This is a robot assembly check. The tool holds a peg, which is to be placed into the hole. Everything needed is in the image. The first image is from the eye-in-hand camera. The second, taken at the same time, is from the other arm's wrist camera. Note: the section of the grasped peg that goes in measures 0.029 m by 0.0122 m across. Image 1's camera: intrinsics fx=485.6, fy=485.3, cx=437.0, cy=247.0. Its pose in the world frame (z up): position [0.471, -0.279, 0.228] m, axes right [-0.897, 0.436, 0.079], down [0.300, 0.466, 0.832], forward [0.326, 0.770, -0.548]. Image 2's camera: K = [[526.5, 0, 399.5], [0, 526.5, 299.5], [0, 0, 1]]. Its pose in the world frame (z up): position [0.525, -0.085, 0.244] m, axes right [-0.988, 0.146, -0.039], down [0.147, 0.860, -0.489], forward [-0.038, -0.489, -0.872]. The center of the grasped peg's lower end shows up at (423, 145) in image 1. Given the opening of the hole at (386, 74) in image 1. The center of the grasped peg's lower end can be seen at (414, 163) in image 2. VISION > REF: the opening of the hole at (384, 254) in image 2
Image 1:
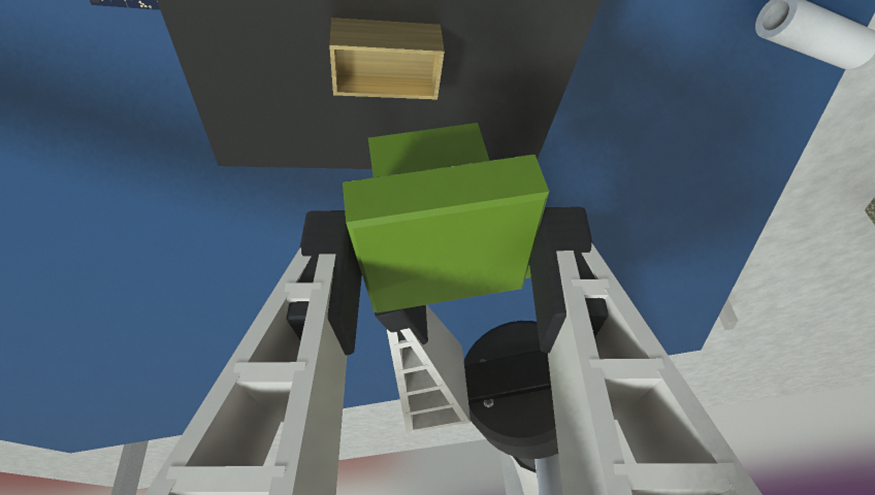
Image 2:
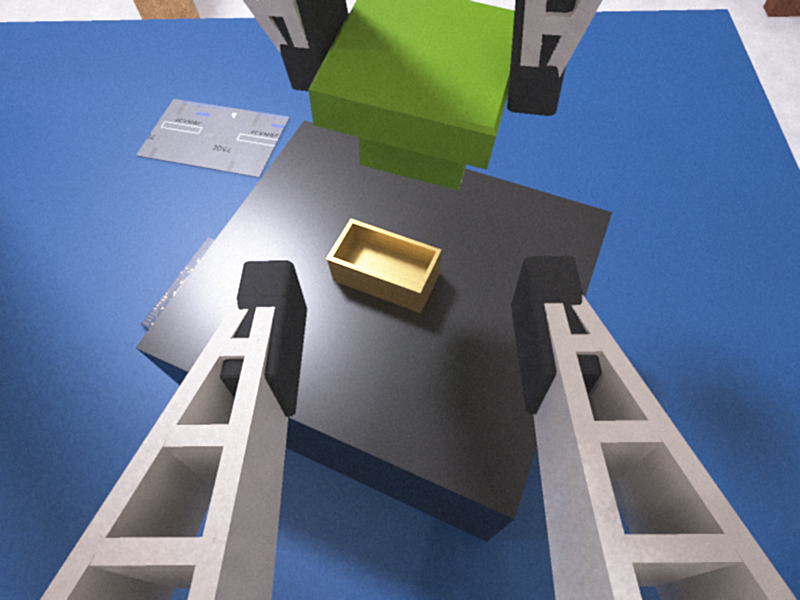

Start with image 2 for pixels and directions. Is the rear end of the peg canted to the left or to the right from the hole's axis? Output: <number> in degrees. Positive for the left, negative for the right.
-5
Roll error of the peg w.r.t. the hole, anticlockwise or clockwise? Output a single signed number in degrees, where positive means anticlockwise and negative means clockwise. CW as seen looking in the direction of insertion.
8
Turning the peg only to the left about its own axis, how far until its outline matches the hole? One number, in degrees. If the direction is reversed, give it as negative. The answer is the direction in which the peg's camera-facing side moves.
8
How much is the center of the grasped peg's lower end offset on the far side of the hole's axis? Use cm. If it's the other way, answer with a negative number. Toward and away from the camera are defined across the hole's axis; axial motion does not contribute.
0.3
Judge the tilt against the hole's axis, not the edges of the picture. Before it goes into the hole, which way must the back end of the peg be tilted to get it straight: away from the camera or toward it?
The back end must be tilted 3° away from the camera.
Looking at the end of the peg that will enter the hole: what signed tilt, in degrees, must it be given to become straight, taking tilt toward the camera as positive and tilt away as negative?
3°
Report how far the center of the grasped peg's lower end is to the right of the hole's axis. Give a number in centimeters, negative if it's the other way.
1.2
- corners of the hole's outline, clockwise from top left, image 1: (334, 49), (439, 54), (434, 96), (337, 92)
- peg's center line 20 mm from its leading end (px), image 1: (436, 202)
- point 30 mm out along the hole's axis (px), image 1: (389, 138)
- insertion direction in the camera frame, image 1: [-0.08, -0.83, 0.55]
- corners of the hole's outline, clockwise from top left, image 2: (352, 222), (436, 251), (418, 288), (331, 257)
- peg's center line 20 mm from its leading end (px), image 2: (420, 109)
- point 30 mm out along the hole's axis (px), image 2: (377, 197)
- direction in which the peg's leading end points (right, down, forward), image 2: [-0.05, 0.45, 0.89]
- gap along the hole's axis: 4.0 cm
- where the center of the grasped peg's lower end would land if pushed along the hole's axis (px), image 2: (416, 245)
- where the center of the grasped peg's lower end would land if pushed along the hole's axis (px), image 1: (415, 54)
